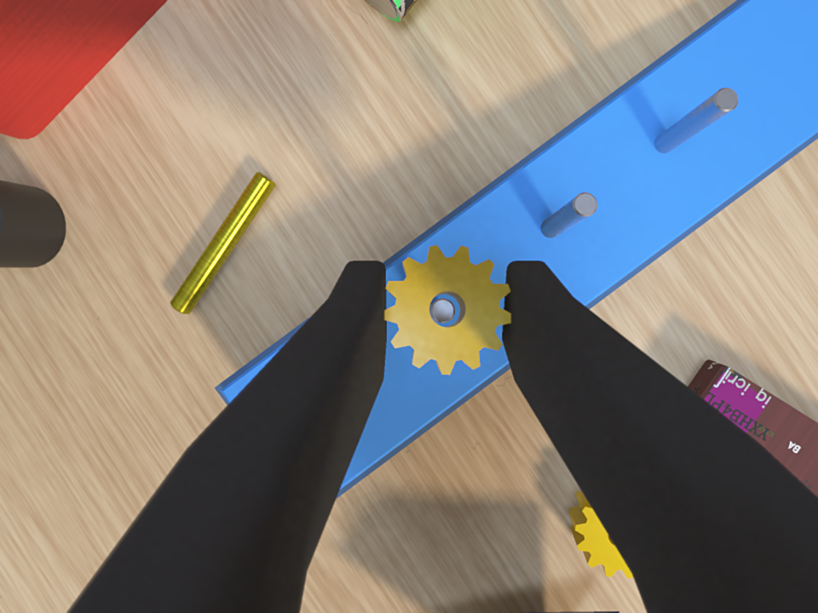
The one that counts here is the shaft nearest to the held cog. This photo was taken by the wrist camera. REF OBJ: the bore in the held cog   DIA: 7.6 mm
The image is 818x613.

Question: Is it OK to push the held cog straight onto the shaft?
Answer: Yes. It's lined up and straight, so slide it straight on.
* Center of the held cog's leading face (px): (443, 310)
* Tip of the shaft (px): (442, 310)
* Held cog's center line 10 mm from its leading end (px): (446, 309)
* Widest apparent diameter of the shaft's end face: 21 px
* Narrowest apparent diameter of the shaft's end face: 21 px
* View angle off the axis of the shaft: 3 degrees
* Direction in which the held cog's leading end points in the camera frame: [0.00, 0.02, 1.00]
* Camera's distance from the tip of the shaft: 14.8 cm
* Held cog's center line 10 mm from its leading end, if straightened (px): (446, 309)
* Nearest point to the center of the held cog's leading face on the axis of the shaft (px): (443, 310)
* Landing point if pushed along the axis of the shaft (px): (443, 310)
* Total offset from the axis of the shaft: 0.1 mm
